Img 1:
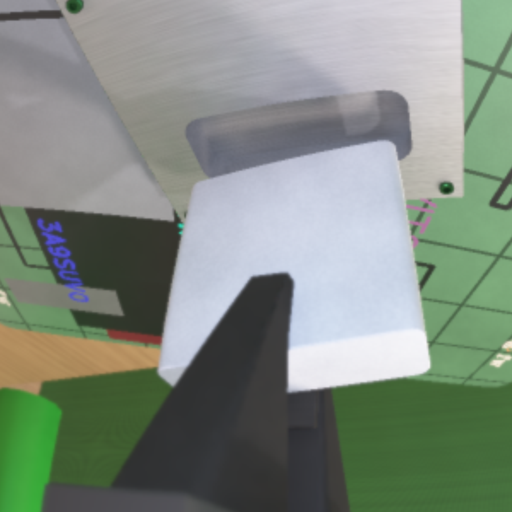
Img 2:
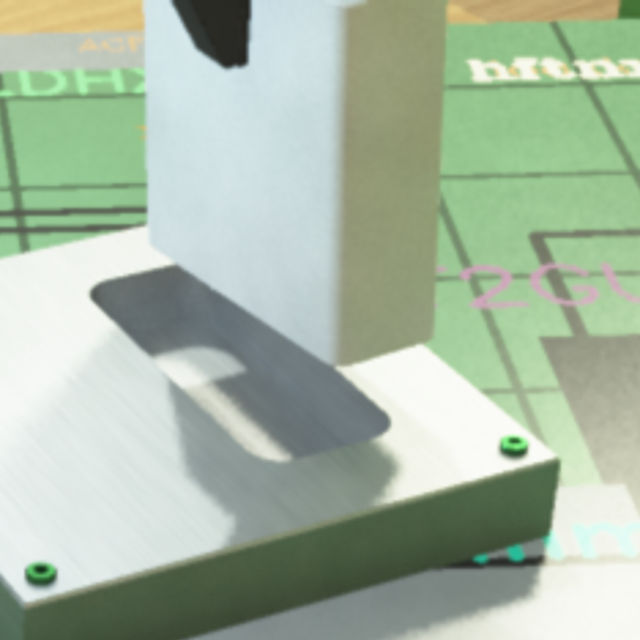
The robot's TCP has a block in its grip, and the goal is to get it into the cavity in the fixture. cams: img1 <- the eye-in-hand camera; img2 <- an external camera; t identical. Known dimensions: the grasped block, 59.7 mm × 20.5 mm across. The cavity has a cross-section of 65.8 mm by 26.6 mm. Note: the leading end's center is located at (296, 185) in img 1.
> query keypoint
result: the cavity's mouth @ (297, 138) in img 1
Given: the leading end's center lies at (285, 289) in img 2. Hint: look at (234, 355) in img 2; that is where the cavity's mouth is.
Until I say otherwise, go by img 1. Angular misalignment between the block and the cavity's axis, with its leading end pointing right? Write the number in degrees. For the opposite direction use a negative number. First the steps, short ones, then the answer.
Leading end at (296, 185)
50 mm back along its center line: (292, 333)
If it were straight, that would be at (277, 337)
The difference has a component of 14.3 px right
At about 4.33 px/mm, that's 14.3 / 4.33 = 3.3 mm
Its tail end leans asin(3.3 / 50) = 4° that way, so its leading end points left
Answer: -4
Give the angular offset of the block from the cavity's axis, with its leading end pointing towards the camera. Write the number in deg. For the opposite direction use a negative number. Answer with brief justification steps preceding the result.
If it were straight, the block would be seen about 44° from end-on
It's seen about 42° from end-on
Its tail end leans 44 - 42 = 2° towards the camera, so its leading end points away from the camera
Answer: -2
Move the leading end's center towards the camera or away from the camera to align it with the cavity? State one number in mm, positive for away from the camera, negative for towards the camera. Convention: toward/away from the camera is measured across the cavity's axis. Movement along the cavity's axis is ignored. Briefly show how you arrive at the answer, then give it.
Img 1: leading end at (296, 185), cavity at (297, 138)
Img 2: leading end at (285, 289), cavity at (234, 355)
Let g be the gap along the axis, d the offset away from img 1's camera, and s the offset to the right in img 1
s ≈ 2.0 mm
In img 1 it looks 13.5 mm out along the axis: 0.63 g + 0.78 d - 0.01 s = 13.5
In img 2 it looks 7.8 mm across the axis (right is positive): 0.98 d - 0.19 s = 7.8
Solving: g = 11.1 mm, d = 8.3 mm
Answer: -8.3
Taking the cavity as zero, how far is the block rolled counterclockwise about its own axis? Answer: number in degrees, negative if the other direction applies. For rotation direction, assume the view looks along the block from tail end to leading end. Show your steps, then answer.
Across its leading end, its midline runs from (203, 207) to (399, 165)
Matched to the cavity, that would run from (201, 203) to (399, 169)
So it's rolled about 3° counterclockwise
Answer: 3
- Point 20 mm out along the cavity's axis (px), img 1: (289, 184)
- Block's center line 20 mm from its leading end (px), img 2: (287, 177)
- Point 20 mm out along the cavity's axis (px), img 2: (241, 249)
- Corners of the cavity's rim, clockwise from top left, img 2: (75, 286), (207, 255), (407, 430), (264, 467)
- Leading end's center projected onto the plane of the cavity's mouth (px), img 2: (281, 347)
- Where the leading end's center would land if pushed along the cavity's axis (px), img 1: (300, 159)
